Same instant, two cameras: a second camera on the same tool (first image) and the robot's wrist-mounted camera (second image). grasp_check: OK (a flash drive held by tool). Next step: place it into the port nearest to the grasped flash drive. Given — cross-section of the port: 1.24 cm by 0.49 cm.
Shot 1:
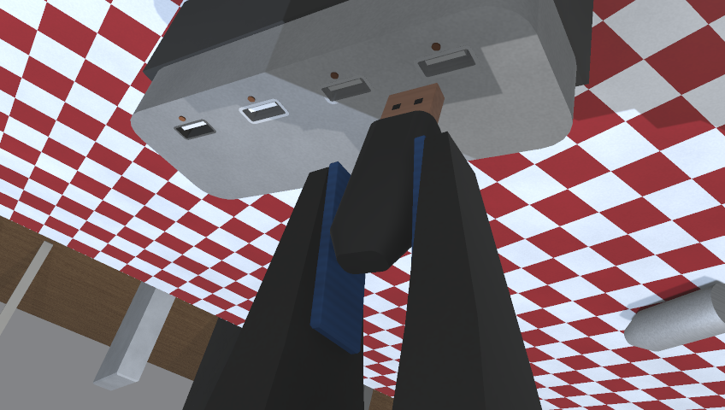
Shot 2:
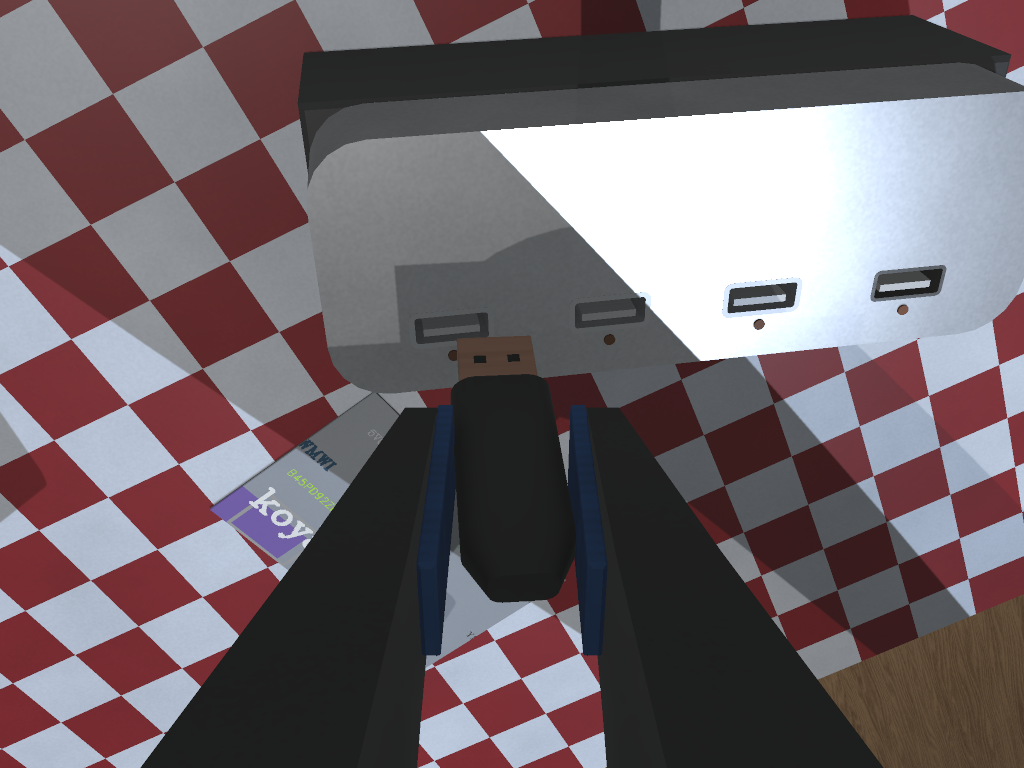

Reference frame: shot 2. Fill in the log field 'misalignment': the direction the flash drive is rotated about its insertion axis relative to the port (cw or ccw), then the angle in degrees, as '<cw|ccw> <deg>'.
cw 2

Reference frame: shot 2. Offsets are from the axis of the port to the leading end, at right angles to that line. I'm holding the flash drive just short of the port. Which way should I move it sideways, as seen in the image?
Left.

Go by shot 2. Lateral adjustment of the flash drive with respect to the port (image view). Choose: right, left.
Left

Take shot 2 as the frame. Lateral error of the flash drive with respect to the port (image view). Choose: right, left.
Right

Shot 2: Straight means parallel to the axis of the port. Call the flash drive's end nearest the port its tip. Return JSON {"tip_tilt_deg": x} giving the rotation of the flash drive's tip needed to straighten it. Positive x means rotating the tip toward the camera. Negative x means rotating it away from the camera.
{"tip_tilt_deg": -8}

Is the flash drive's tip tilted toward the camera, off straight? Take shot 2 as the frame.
Yes.

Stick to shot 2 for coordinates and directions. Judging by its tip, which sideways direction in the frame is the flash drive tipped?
Right

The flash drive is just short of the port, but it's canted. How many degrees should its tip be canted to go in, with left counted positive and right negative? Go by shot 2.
+5°
